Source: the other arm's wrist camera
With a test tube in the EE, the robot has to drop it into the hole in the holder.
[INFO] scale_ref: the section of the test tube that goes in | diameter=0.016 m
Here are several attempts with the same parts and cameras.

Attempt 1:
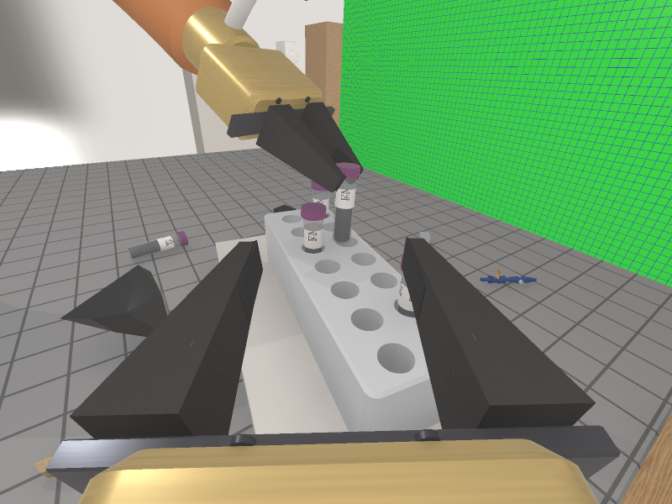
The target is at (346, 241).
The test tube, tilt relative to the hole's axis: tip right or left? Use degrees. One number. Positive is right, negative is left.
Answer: -1.6
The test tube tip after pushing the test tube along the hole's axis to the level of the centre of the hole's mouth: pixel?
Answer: (341, 240)
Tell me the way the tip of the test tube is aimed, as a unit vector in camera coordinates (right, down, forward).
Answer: [-0.07, 0.88, 0.46]
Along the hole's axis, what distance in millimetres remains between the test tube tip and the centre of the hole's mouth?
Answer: 0 mm

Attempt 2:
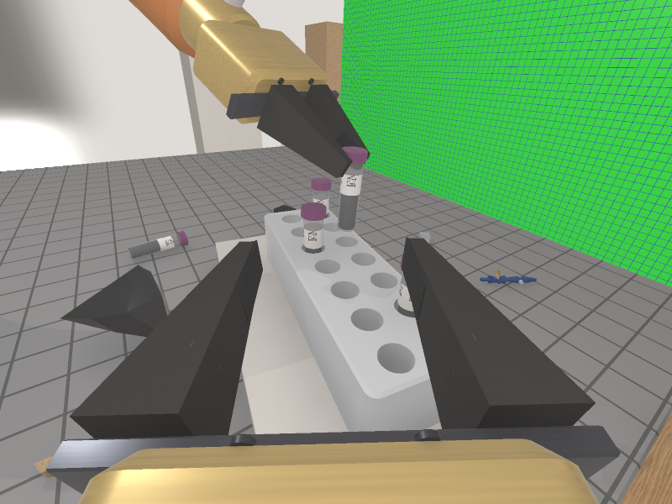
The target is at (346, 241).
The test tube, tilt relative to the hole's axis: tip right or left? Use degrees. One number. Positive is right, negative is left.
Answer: -2.1
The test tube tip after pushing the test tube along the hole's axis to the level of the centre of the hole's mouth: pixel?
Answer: (345, 242)
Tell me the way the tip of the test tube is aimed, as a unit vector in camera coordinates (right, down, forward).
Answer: [-0.07, 0.86, 0.51]
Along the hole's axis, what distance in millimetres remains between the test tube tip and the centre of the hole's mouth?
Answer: 14 mm

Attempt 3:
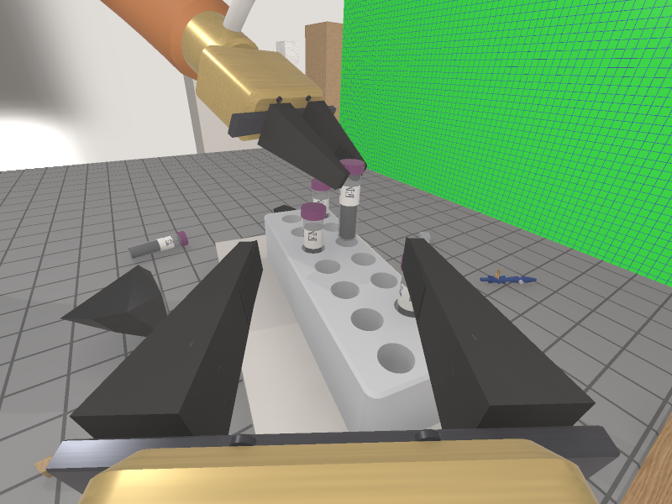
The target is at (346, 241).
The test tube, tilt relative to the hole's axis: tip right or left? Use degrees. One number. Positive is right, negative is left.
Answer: 0.0
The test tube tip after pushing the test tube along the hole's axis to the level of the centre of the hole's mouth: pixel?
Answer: (346, 241)
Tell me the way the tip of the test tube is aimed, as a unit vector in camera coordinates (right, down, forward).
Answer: [-0.04, 0.87, 0.49]
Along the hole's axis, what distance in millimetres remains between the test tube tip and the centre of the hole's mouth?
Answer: 4 mm

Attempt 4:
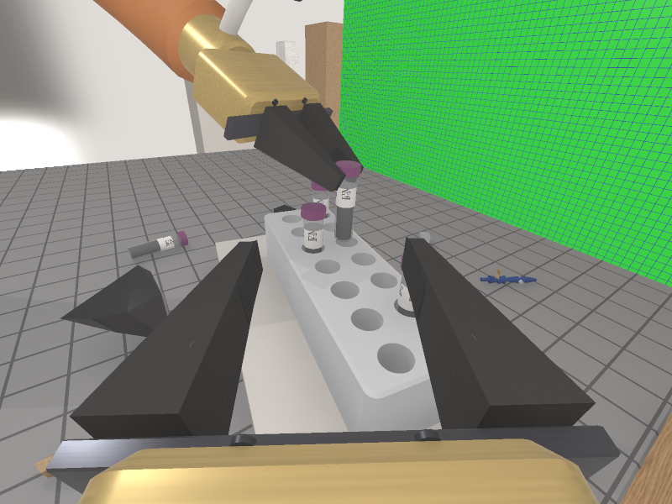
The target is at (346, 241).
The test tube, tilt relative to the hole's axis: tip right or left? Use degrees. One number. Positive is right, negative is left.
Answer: -0.4
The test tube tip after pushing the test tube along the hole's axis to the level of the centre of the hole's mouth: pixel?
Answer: (343, 240)
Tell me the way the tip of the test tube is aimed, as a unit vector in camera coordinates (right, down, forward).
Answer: [-0.04, 0.85, 0.52]
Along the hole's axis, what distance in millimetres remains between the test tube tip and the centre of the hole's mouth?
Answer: 3 mm

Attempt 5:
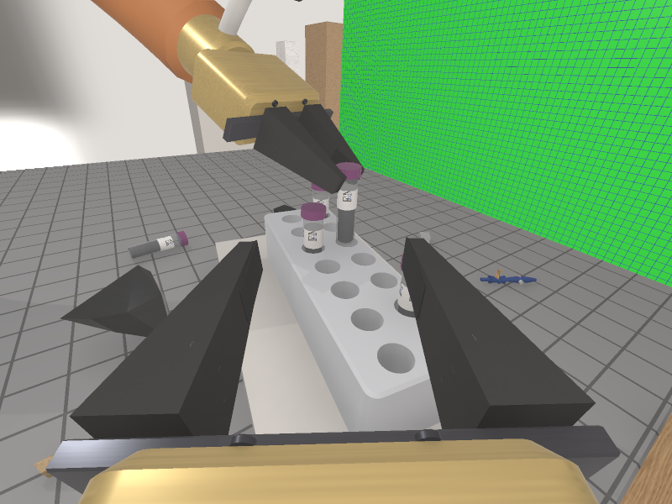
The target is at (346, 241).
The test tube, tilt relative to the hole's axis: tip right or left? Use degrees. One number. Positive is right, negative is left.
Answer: 0.8
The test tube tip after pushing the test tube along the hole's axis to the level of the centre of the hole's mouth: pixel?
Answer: (345, 242)
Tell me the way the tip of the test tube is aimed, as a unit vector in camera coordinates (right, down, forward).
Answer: [-0.02, 0.85, 0.52]
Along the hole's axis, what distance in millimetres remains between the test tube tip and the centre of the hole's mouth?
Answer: 2 mm

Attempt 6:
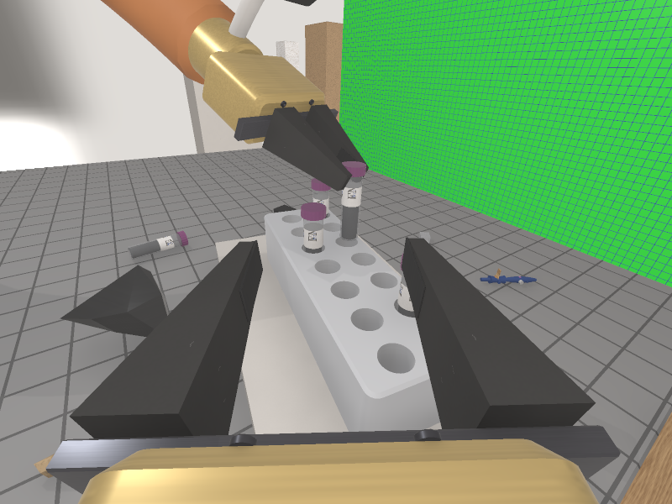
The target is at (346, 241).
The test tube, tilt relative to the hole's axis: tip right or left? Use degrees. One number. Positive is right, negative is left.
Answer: 0.0
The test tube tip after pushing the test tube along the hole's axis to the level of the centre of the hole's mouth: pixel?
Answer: (348, 237)
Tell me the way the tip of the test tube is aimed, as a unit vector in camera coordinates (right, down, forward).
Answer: [-0.04, 0.87, 0.49]
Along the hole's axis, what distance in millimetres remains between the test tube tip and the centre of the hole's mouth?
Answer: 1 mm

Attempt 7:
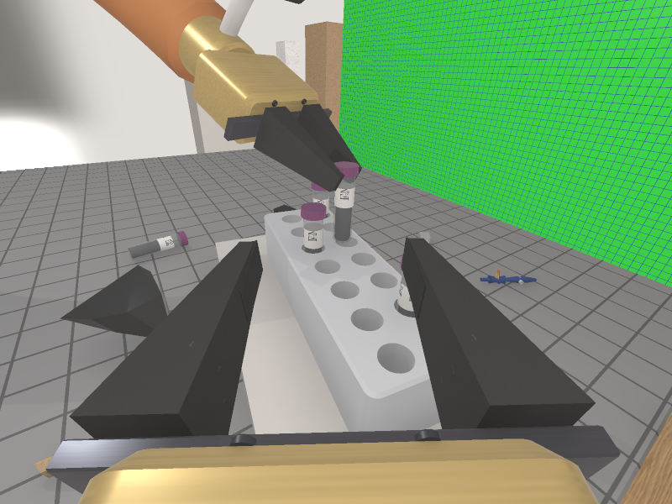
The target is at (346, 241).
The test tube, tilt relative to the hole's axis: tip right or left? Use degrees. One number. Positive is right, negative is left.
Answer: 0.0
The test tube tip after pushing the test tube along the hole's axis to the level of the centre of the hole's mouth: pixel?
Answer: (342, 239)
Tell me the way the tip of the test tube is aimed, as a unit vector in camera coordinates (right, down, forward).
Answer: [-0.04, 0.87, 0.49]
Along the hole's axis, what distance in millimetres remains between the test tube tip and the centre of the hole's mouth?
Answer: 1 mm

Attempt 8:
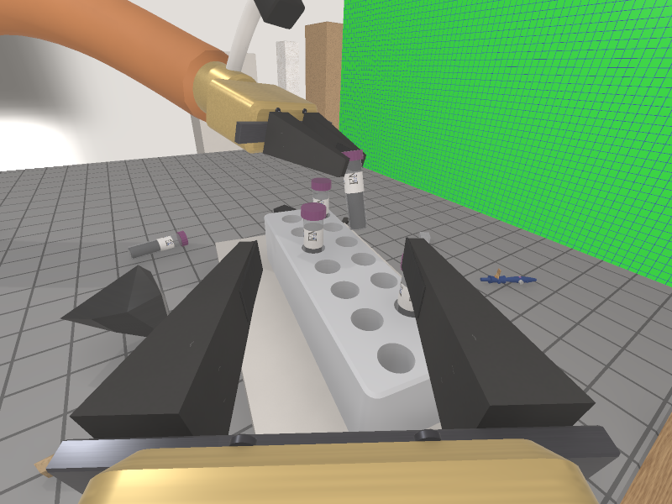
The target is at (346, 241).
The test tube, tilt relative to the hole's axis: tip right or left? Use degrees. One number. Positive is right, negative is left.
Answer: 10.1
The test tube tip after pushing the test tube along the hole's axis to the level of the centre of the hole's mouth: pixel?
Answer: (357, 238)
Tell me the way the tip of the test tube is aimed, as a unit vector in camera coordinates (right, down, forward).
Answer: [0.12, 0.95, 0.30]
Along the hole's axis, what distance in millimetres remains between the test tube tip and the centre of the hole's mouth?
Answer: 10 mm
